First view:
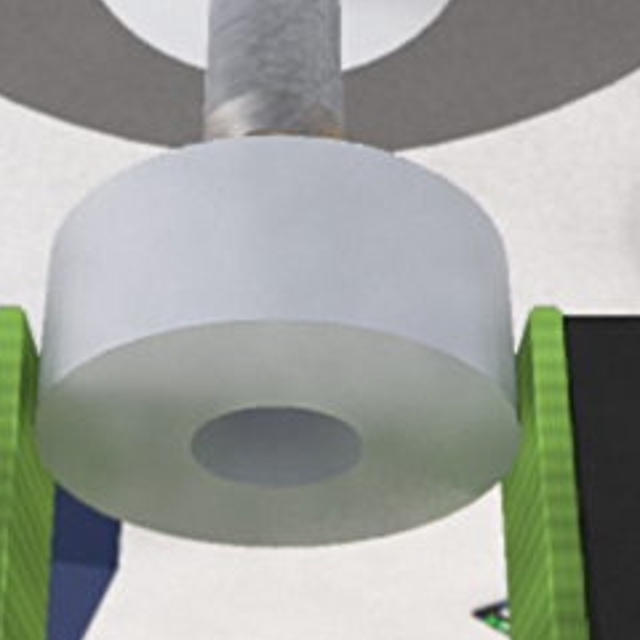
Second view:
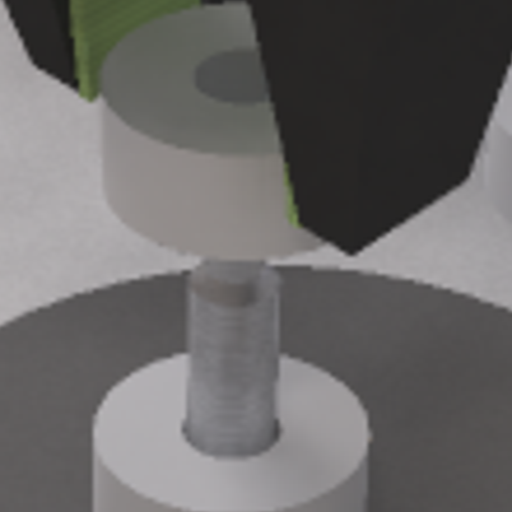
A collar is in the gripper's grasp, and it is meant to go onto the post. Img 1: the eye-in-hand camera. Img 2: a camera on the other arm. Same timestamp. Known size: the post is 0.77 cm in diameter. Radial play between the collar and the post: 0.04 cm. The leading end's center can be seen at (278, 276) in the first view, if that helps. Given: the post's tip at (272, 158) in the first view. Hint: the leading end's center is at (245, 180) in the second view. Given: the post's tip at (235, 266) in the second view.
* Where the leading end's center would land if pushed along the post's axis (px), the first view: (279, 151)
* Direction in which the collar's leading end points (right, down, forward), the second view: [-0.02, 0.88, 0.47]
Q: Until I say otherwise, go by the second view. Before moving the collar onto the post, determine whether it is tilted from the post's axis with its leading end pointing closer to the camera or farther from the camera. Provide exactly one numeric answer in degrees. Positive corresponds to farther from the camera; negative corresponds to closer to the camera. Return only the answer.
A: 1
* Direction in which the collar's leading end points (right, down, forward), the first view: [0.01, -0.87, 0.49]
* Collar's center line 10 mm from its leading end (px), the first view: (277, 447)
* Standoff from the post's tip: 8 mm
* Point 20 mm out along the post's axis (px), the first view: (269, 479)
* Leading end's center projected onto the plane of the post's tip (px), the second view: (243, 265)
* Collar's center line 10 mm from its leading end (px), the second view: (245, 77)
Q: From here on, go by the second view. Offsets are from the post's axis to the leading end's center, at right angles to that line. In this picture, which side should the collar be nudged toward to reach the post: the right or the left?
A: It should be nudged toward the left.
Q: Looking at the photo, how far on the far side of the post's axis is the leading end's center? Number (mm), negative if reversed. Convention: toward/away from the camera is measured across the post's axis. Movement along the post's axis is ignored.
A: 0
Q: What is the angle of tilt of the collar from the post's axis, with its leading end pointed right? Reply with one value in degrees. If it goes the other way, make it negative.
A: 1
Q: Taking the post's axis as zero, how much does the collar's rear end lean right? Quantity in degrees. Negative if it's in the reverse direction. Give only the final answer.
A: -1
